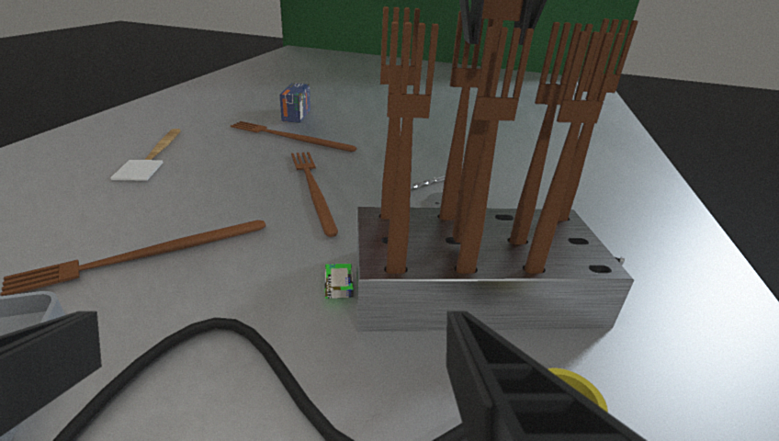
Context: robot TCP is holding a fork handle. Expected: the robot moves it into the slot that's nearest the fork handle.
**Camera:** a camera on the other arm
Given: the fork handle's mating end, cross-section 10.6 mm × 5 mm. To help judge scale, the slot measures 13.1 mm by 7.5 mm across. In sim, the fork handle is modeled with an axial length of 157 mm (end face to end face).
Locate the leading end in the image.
(460, 241)
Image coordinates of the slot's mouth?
(455, 240)
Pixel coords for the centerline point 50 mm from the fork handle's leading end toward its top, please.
(473, 163)
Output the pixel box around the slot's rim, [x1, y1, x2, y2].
[445, 237, 466, 244]
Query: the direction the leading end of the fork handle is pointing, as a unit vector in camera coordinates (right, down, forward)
[-0.05, 0.85, 0.52]
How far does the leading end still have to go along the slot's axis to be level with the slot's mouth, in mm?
3.6 mm
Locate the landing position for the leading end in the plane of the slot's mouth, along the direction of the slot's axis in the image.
(459, 246)
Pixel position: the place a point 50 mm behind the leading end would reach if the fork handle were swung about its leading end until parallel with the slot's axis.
(473, 163)
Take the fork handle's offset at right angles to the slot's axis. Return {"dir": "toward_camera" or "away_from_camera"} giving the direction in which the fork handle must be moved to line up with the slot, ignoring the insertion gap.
{"dir": "away_from_camera"}
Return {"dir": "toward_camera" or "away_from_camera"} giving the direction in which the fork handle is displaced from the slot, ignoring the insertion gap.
{"dir": "toward_camera"}
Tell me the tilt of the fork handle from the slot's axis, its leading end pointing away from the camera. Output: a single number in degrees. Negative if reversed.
0
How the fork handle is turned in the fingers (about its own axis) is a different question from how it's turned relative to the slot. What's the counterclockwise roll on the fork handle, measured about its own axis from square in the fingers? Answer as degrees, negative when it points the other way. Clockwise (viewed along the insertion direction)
-11
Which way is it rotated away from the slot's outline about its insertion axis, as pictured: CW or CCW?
CW
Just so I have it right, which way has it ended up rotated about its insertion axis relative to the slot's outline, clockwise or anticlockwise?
Clockwise
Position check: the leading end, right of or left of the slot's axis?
right
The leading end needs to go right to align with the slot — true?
no
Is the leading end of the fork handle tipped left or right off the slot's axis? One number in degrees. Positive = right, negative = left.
0
